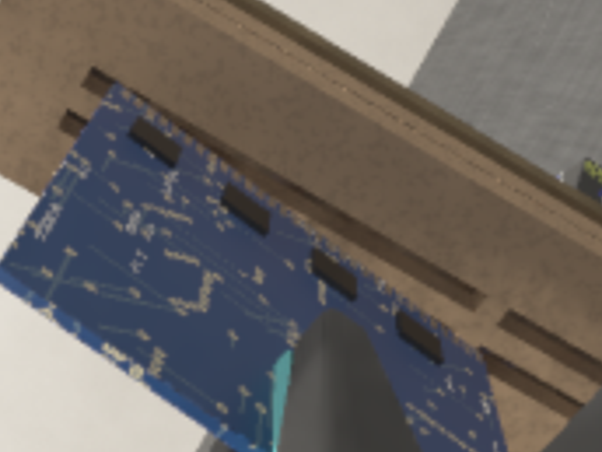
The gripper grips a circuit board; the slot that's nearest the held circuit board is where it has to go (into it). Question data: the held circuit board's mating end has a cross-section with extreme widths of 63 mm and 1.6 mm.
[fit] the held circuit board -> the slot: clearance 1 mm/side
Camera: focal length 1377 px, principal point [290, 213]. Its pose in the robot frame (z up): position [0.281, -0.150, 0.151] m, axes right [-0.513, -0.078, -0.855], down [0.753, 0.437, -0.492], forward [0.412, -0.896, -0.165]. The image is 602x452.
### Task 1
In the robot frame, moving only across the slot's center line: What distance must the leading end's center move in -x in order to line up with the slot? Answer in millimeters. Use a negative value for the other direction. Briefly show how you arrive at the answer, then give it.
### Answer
Move right ≈ -2.4 mm, along [-0.38, 0.00, -0.93]
Move away from the camera ≈ -0.8 mm, along [0.93, 0.00, -0.38]
x: -2.4 × -0.38 + -0.8 × 0.93 = 0.2 mm
So: -0.2

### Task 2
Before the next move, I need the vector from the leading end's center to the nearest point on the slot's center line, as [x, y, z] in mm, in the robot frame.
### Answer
[0.2, 0.0, 2.5]

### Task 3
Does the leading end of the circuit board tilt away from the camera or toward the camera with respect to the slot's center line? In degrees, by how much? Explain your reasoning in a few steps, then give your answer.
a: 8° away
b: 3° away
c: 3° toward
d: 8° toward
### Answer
If it were straight, the circuit board would be seen about 27° from end-on
It's seen about 19° from end-on
Its rear end leans 27 - 19 = 8° toward the camera, so its leading end points away from the camera
So: a

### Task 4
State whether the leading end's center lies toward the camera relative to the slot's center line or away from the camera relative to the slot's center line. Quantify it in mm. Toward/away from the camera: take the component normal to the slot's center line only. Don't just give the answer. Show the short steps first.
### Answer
Leading end at [301, 226], slot at [288, 193]
Gap along the axis ≈ 8.0 mm
Pushed straight in, it lands at [305, 200]
Its miss has a component of 4.9 px away from the camera
Scale that way ≈ 6.4 px/mm
Offset = 4.9 / 6.4 = 0.8 mm
So: Away, 0.8 mm

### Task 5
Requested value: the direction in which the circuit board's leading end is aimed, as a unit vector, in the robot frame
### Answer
[0.14, -0.99, -0.02]

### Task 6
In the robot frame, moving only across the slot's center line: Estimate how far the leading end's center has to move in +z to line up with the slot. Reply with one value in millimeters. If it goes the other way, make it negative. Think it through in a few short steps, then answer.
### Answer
Move right ≈ -2.4 mm, along [-0.38, 0.00, -0.93]
Move away from the camera ≈ -0.8 mm, along [0.93, 0.00, -0.38]
z: -2.4 × -0.93 + -0.8 × -0.38 = 2.5 mm
So: +2.5

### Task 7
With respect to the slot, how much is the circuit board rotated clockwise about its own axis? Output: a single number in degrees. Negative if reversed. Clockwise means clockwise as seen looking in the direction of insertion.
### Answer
+6

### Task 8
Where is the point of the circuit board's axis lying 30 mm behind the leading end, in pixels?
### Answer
[296, 309]

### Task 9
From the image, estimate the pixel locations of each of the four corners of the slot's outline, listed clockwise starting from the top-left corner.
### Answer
[91, 65], [487, 295], [473, 313], [80, 86]

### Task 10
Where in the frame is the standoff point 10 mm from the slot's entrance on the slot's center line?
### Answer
[282, 224]

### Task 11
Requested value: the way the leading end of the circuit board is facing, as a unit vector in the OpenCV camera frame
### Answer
[0.02, -0.31, 0.95]

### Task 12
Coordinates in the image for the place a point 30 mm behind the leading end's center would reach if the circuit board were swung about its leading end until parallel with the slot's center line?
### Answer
[282, 340]
